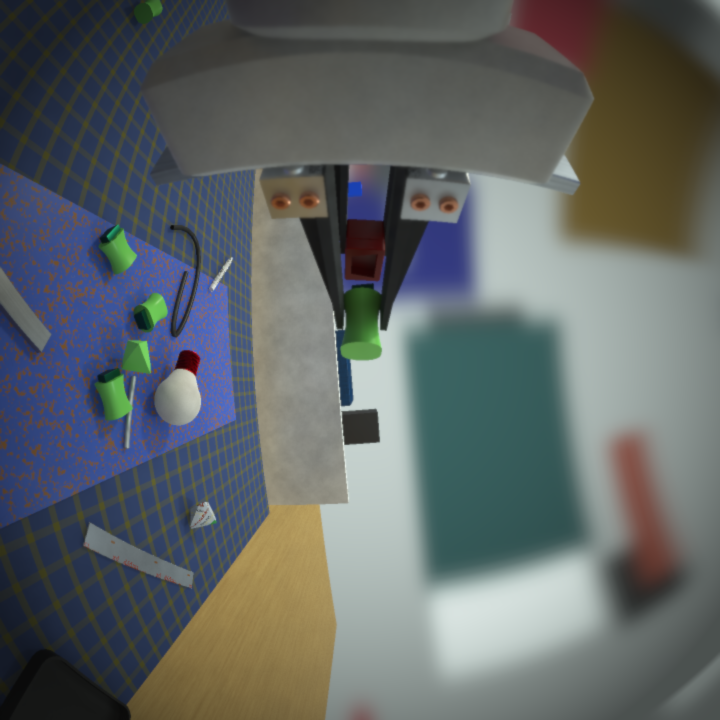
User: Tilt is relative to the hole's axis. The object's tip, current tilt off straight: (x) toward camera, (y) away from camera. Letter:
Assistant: x
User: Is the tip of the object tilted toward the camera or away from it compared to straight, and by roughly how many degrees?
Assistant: Toward the camera, 3°
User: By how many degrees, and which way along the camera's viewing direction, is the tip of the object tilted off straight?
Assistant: 3° toward the camera
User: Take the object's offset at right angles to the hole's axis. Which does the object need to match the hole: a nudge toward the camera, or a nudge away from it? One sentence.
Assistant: It needs a nudge toward the camera.
